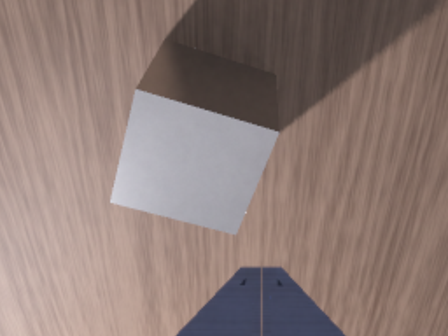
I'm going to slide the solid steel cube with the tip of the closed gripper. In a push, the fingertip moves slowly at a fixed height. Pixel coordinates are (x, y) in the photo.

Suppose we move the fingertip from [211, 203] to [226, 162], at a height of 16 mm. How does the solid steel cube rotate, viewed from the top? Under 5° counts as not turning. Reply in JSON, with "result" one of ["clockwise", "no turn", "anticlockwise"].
{"result": "anticlockwise"}
